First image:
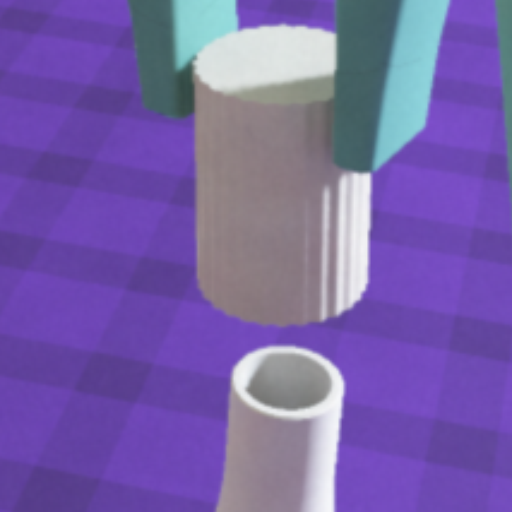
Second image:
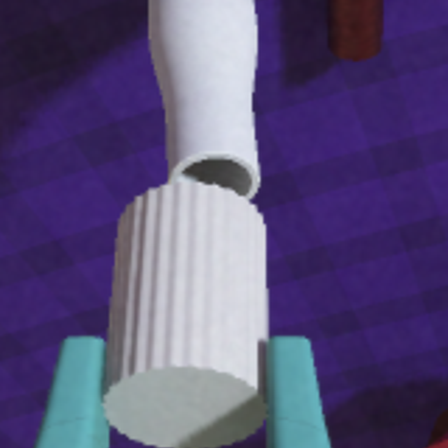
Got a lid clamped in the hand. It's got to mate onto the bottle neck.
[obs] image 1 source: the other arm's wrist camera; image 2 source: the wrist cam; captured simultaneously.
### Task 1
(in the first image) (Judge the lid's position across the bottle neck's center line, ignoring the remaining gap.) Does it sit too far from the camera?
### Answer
Yes.
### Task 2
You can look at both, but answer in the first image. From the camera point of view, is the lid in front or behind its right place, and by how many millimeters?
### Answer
Behind, 4.2 mm
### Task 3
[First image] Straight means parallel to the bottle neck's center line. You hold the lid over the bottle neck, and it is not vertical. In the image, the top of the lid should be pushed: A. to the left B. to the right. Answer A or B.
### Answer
B
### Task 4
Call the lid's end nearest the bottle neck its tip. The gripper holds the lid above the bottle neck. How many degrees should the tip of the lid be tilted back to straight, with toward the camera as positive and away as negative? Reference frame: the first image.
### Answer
-2°
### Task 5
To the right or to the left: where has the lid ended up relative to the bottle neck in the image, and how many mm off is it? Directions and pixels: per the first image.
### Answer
To the left, 1.6 mm
